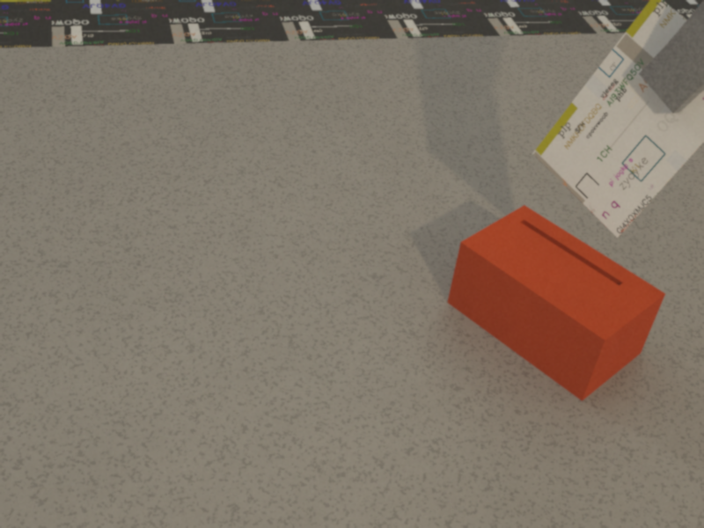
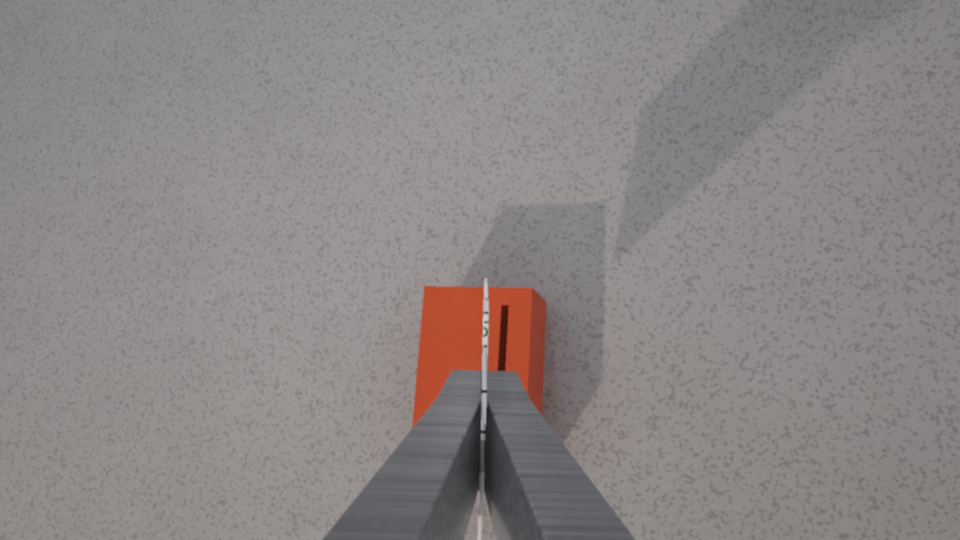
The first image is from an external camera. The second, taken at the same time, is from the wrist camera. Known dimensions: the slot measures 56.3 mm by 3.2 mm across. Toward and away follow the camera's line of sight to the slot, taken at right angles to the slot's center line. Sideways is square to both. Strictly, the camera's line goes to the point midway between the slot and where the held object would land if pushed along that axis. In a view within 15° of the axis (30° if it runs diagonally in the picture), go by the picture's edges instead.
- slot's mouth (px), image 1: x=569, y=251
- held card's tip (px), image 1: x=574, y=194
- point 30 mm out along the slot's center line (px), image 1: x=586, y=198
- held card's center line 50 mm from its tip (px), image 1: x=646, y=107
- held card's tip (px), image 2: x=483, y=354
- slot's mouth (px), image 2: x=501, y=375
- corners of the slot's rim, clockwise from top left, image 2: x=501, y=304, x=508, y=305, x=501, y=449, x=493, y=448
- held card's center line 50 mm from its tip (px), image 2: x=483, y=396
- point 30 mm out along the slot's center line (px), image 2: x=481, y=372
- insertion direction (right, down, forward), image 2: [0.27, 0.21, 0.94]
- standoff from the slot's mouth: 28.3 mm
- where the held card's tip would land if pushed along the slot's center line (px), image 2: x=501, y=359
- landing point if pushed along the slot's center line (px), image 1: x=558, y=244
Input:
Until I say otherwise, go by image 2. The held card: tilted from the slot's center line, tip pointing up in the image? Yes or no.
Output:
yes
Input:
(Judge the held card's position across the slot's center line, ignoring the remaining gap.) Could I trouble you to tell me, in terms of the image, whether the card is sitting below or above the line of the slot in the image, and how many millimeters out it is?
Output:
Above, 6.3 mm
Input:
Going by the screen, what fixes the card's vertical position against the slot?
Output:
Bring it lower
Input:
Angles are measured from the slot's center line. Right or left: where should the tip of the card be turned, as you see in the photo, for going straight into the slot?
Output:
right
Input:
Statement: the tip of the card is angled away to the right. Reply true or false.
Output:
false
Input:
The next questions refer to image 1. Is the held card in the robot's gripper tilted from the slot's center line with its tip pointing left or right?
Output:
left
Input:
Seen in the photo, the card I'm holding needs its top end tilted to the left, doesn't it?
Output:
Yes
